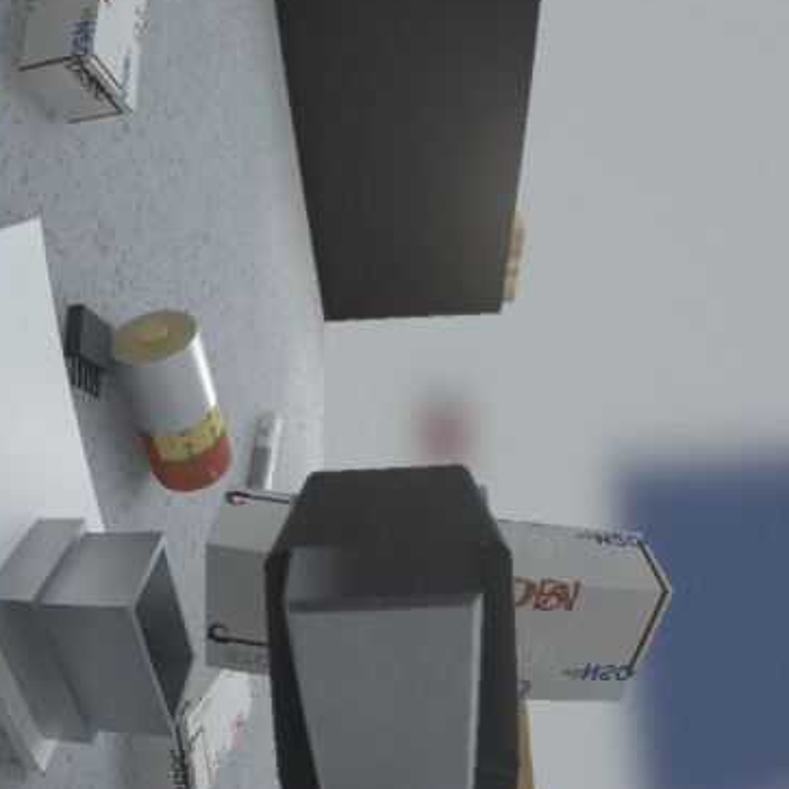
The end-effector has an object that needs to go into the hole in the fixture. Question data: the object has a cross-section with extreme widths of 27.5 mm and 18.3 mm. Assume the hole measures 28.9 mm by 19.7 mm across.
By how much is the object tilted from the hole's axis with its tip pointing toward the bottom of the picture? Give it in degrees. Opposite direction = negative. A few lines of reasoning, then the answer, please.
Tip at (215, 576)
50 mm back along its center line: (493, 609)
If it were straight, that would be at (501, 564)
The difference has a component of 43.8 px toward the bottom of the picture
At about 5.59 px/mm, that's 43.8 / 5.59 = 7.8 mm
Its tail end leans asin(7.8 / 50) = 9° that way, so its tip points toward the top of the picture
So: -9

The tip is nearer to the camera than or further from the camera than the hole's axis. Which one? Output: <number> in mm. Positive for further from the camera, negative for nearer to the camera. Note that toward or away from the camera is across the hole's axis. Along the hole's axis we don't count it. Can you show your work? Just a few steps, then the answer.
Tip at (215, 576), hole at (167, 635)
Gap along the axis ≈ 12.4 mm
Pushed straight in, it lands at (150, 576)
Its miss has a component of 16.1 px nearer to the camera
Scale that way ≈ 1.82 px/mm
Offset = 16.1 / 1.82 = 8.8 mm
So: -8.8

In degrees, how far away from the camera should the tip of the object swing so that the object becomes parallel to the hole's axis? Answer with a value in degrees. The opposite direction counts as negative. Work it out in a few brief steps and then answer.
If it were straight, the object would be seen about 75° from end-on
It's seen about 82° from end-on
Its tail end leans 82 - 75 = 7° further from the camera, so its tip points nearer to the camera
So: +7
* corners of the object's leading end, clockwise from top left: (227, 484), (223, 602), (205, 666), (205, 542)
